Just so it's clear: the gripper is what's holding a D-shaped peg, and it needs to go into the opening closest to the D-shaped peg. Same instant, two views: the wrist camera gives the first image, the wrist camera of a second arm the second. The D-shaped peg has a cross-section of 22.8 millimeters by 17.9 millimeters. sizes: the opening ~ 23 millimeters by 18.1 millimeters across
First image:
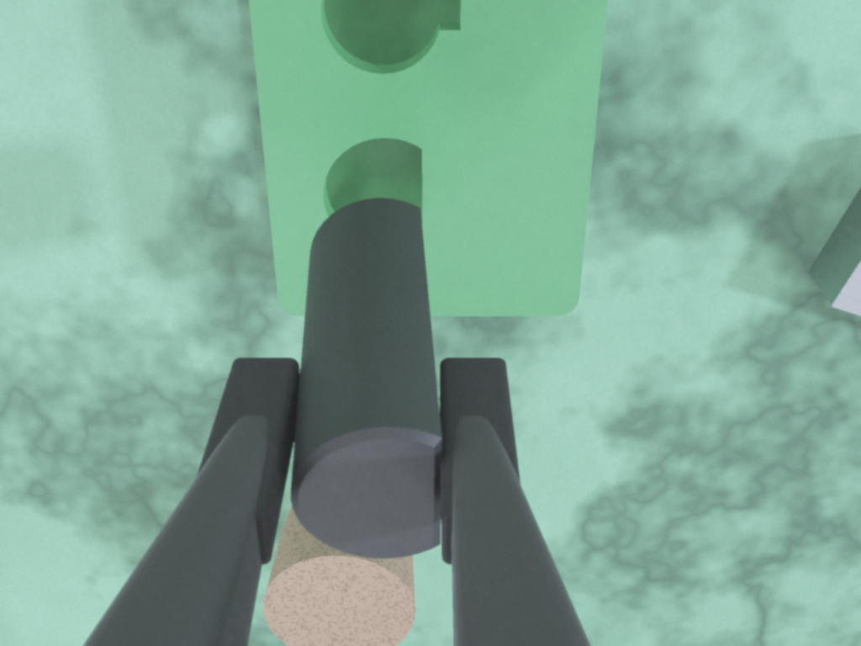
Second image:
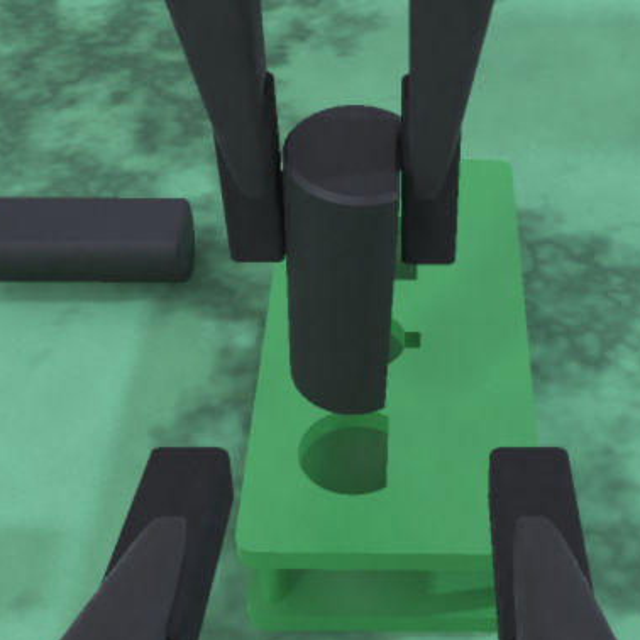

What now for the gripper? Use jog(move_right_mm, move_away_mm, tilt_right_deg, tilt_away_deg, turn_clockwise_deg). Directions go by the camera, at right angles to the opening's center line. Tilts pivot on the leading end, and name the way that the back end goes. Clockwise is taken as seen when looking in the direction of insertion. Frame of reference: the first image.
jog(0.0, 0.1, -4, -6, 0)
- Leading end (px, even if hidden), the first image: (380, 256)
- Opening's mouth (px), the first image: (386, 197)
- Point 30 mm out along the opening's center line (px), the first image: (378, 277)
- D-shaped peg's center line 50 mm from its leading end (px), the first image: (386, 486)
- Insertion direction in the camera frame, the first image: [0.00, -0.52, 0.85]
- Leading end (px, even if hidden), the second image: (351, 369)
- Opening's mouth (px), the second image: (354, 450)
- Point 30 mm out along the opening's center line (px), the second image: (350, 342)
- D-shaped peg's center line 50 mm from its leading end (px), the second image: (357, 161)
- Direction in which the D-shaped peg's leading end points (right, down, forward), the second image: [-0.08, 0.60, 0.79]
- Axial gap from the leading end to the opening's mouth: 23.0 mm
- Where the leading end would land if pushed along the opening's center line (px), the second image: (354, 450)
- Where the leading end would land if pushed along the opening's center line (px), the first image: (386, 197)
